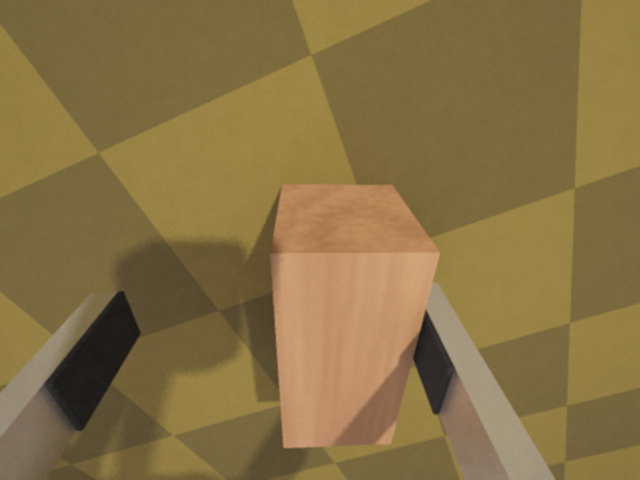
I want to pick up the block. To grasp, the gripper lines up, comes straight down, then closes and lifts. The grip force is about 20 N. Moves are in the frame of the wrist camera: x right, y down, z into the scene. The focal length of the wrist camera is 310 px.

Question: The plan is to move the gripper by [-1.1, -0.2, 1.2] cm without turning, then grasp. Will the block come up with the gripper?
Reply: No

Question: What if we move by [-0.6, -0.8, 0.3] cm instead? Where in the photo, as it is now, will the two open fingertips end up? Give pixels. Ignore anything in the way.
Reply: [117, 280] and [378, 273]
